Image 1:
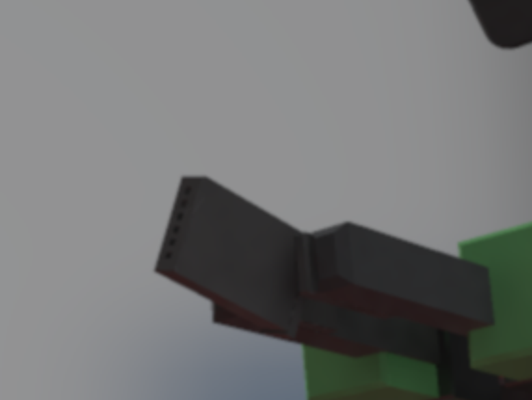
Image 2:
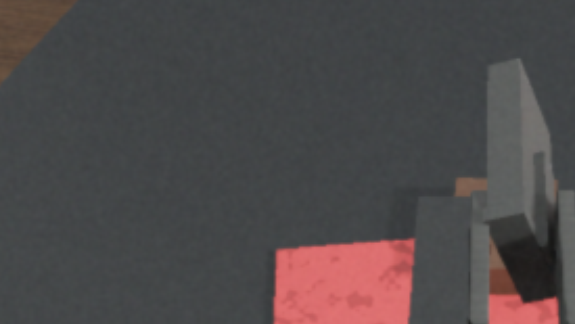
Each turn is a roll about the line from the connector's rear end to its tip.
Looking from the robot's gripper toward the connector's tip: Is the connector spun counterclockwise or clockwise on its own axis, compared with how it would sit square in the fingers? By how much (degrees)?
counterclockwise, 18 deg
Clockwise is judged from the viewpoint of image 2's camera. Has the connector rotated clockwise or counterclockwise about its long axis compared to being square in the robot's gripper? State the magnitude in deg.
counterclockwise, 18 deg
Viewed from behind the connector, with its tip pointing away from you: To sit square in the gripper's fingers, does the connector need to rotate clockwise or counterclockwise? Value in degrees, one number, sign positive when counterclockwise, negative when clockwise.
-18
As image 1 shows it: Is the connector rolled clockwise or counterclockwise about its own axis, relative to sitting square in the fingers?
clockwise
